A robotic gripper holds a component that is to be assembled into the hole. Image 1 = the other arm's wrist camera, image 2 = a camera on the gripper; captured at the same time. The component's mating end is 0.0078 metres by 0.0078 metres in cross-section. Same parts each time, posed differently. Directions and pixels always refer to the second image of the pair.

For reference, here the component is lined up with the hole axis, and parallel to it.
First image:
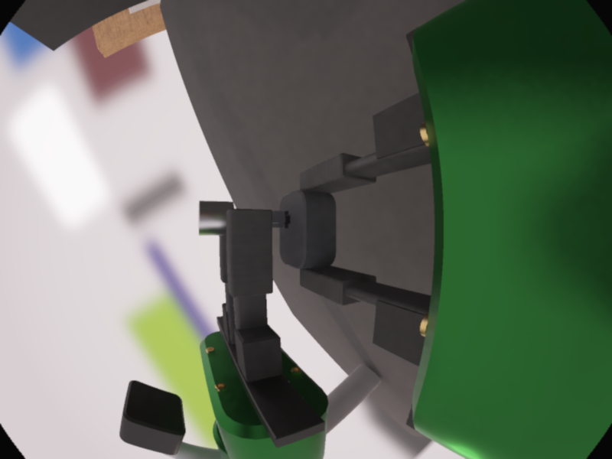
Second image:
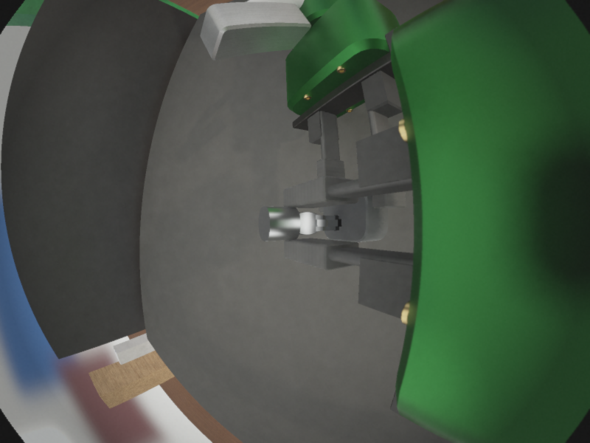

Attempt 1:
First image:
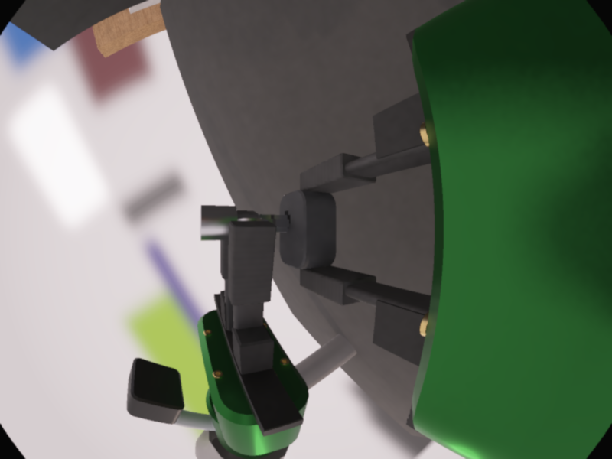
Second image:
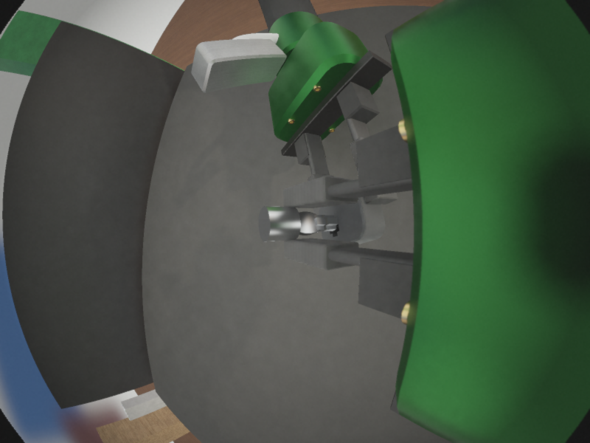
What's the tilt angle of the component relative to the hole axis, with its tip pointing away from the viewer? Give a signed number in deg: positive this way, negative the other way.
0
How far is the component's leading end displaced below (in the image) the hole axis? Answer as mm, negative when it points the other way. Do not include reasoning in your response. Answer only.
-3
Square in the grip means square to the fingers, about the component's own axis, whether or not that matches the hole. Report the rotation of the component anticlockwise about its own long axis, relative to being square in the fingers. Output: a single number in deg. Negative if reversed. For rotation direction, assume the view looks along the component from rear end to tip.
17
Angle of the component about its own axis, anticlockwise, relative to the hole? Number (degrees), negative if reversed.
3
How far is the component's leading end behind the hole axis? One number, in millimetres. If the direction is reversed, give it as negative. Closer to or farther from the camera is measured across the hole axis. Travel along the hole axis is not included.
-1
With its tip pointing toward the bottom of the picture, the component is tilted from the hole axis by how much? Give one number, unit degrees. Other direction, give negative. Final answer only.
0
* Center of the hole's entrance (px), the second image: [334, 229]
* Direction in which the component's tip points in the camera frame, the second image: [0.88, -0.01, 0.48]

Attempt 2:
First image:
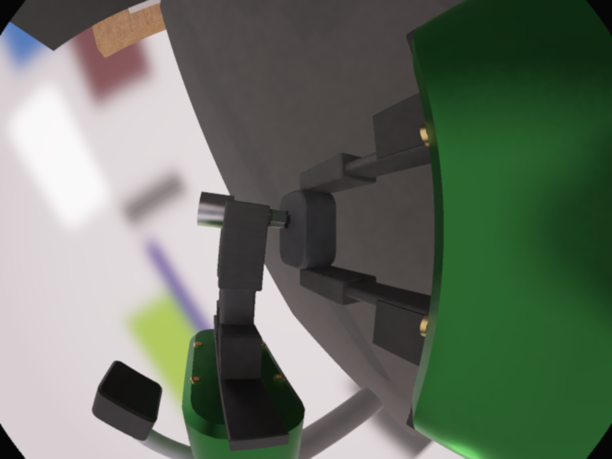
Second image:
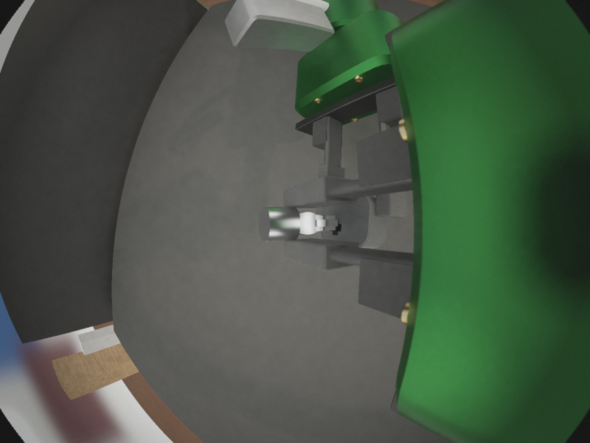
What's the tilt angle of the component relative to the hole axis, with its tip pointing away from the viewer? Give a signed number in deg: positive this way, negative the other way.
-6
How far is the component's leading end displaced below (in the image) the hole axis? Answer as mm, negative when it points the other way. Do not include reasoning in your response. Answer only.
-2
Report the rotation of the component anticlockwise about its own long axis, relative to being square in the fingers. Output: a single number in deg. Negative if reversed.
0
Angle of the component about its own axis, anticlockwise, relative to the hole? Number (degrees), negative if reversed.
1
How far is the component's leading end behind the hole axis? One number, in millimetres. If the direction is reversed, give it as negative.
0
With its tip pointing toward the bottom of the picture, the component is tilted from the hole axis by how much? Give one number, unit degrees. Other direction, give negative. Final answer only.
-6
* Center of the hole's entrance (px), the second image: [335, 227]
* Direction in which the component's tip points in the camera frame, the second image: [0.88, -0.01, 0.48]

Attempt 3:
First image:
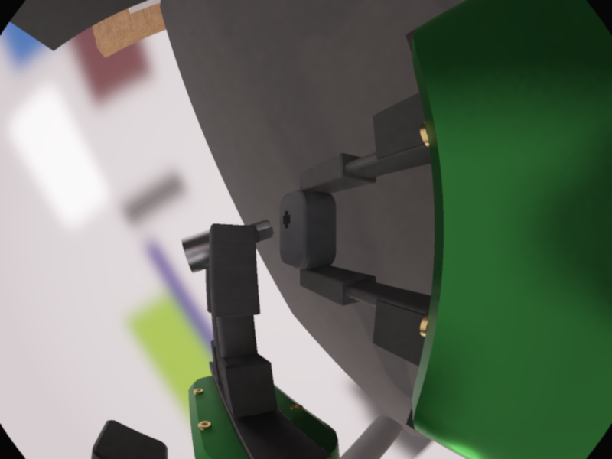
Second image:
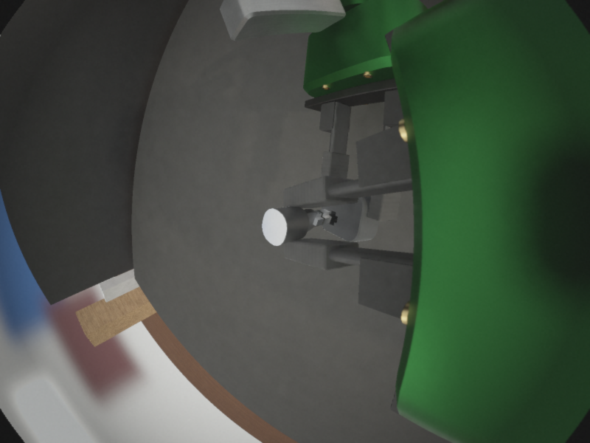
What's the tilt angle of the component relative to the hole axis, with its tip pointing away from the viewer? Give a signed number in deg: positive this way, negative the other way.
16
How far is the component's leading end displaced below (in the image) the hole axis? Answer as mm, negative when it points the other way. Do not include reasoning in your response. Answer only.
-1
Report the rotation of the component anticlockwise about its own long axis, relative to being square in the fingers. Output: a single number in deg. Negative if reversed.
-29
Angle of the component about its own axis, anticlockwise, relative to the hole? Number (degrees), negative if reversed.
-13
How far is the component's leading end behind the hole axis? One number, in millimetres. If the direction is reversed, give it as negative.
-5
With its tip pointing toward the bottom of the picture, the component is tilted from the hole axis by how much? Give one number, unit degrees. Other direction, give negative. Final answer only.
-6
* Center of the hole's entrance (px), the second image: [332, 218]
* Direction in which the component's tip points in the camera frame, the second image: [0.67, -0.13, 0.73]
